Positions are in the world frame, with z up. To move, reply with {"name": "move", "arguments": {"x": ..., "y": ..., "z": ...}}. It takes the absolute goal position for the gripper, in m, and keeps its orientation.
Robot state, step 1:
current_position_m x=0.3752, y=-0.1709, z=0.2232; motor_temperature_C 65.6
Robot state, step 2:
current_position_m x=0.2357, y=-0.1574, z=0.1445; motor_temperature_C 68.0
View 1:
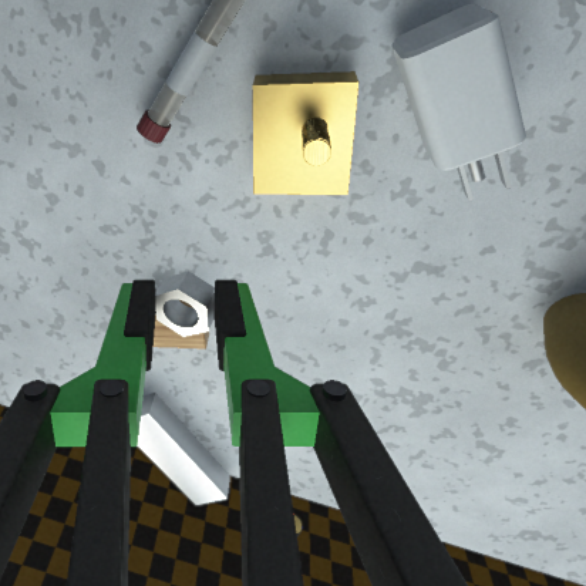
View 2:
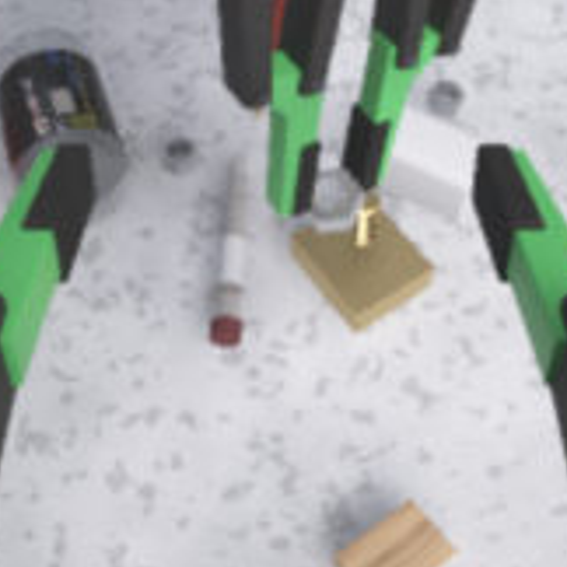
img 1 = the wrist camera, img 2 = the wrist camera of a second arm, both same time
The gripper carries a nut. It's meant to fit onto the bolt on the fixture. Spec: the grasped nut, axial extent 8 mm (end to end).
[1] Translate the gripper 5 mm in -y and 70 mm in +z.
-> {"name": "move", "arguments": {"x": 0.2357, "y": -0.1624, "z": 0.2145}}
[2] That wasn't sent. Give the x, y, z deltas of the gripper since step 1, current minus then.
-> x=-0.1395, y=0.0135, z=-0.0787
